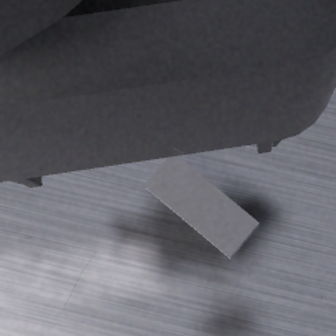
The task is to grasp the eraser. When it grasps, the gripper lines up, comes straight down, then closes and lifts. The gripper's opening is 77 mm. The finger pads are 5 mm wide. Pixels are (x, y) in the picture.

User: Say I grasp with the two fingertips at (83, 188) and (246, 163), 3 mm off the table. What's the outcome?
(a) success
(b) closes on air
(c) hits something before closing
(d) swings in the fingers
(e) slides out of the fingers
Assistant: e
